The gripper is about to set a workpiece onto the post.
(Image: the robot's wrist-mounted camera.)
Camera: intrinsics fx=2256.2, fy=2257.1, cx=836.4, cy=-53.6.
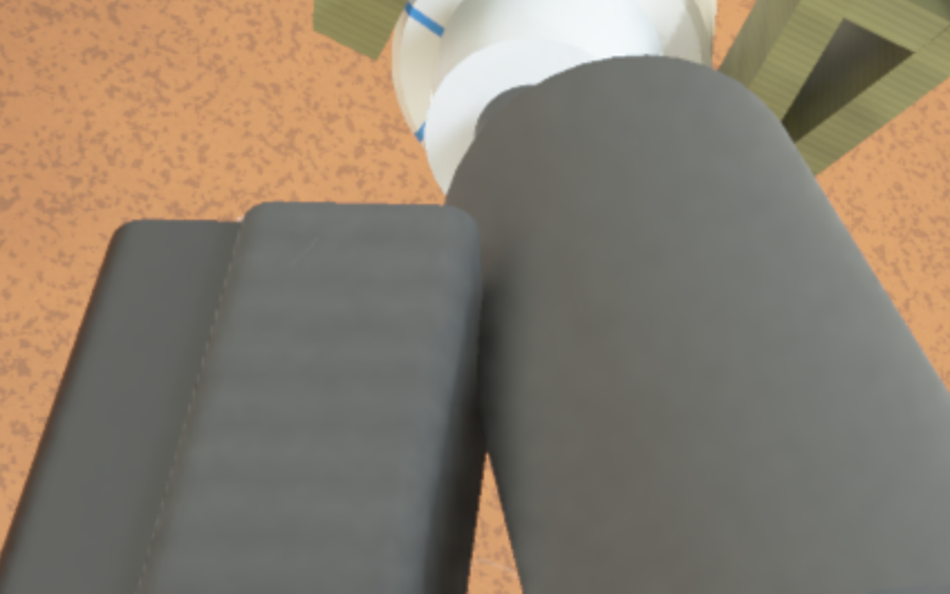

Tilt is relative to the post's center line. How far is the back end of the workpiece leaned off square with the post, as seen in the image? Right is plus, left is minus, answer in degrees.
14°

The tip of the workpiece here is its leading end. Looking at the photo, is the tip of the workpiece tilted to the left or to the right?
To the left.

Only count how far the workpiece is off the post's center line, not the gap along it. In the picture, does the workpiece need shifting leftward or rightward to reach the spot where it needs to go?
It needs shifting leftward.

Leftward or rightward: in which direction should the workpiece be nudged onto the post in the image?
Leftward

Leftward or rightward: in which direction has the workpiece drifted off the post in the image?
Rightward

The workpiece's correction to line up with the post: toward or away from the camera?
Away

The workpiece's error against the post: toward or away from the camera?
Toward
